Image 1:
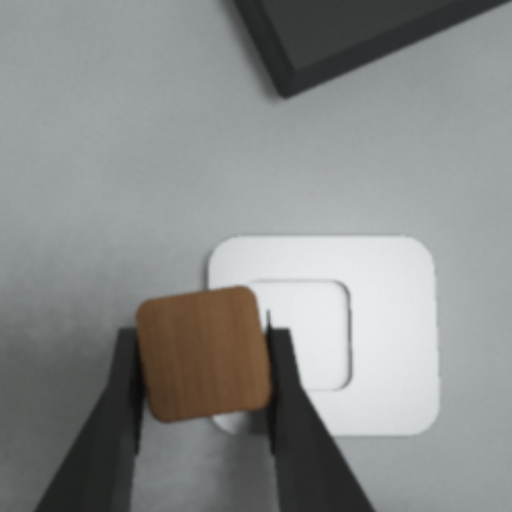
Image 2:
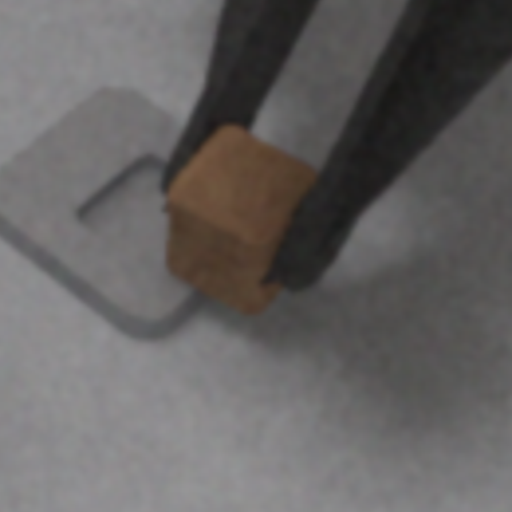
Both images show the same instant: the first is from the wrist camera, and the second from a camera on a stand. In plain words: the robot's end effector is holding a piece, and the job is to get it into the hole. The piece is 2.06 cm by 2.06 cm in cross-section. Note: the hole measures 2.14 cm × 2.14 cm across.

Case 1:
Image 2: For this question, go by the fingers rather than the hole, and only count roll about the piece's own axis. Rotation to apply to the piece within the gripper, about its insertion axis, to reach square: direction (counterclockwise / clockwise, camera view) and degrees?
clockwise, 9.0°

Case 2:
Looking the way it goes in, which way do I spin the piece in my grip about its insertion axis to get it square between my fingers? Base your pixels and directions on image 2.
Clockwise

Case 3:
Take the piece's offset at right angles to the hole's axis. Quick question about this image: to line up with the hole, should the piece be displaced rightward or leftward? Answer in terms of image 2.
It should be displaced leftward.

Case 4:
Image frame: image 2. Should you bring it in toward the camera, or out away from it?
Out away from it

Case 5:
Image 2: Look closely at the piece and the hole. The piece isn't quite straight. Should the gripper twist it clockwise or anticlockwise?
clockwise
